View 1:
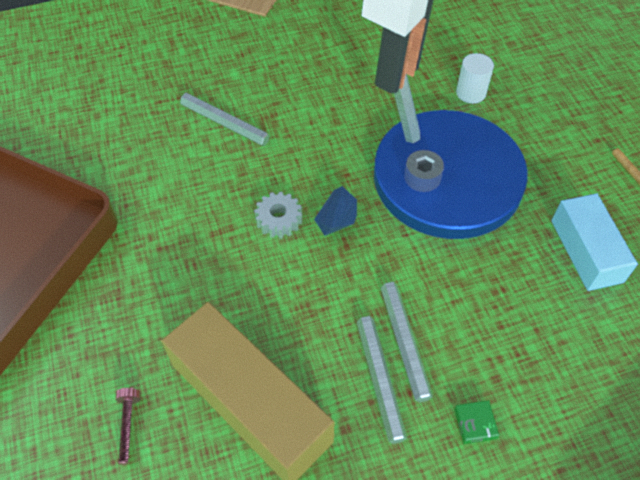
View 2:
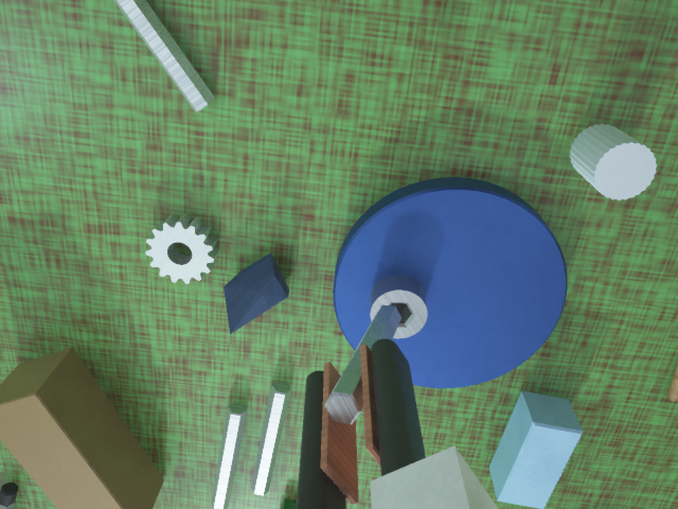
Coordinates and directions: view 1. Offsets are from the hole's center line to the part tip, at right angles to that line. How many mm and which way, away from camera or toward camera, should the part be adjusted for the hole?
4.6 mm toward the camera.
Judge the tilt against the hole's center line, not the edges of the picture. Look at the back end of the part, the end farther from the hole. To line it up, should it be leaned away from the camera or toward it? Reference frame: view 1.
Toward it
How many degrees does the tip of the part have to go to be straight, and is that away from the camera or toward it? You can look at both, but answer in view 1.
3°, away from the camera
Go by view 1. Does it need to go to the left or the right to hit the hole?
right
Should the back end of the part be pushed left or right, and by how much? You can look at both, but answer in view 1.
Right, 17°
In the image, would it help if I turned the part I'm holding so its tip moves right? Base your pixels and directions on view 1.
No
